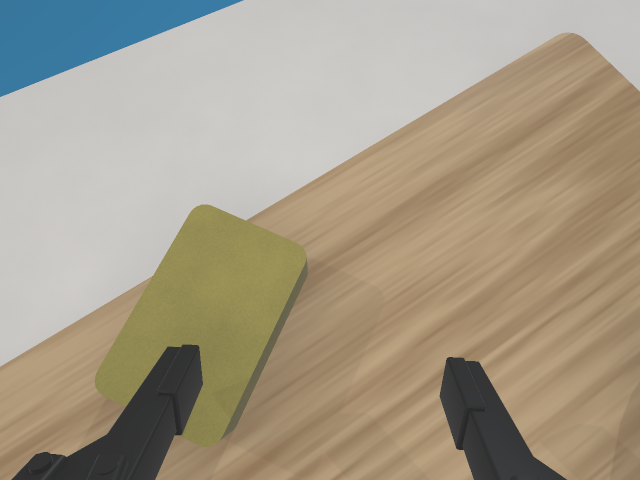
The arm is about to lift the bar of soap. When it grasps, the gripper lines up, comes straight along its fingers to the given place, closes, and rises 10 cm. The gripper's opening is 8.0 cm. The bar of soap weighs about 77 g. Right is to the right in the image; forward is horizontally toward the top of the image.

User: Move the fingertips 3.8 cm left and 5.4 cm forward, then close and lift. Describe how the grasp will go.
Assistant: The fingers miss it, and close on air.
